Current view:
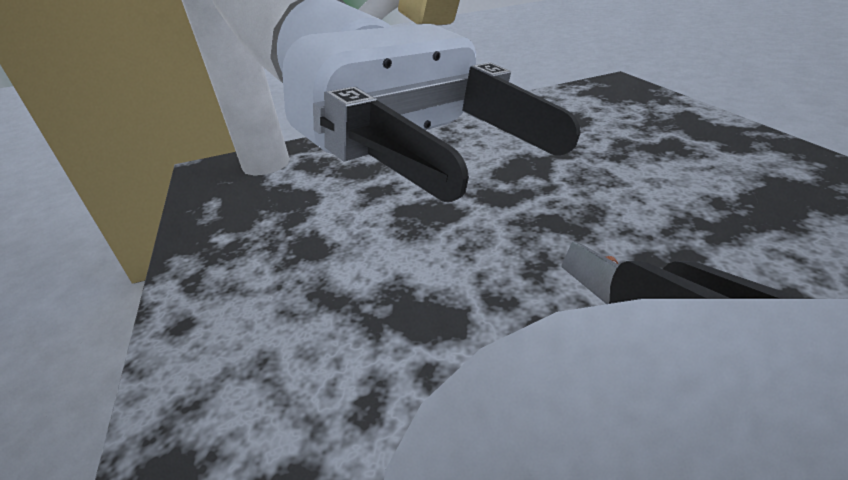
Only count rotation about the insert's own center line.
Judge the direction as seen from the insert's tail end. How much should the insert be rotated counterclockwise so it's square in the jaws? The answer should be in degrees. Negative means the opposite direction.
21
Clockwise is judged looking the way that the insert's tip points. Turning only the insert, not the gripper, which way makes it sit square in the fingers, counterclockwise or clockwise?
Counterclockwise
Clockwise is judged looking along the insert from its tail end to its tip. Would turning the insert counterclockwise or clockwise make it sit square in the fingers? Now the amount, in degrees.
Counterclockwise, 21°
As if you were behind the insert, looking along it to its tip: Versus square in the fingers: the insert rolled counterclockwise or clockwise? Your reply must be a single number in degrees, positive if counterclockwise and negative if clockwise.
-21
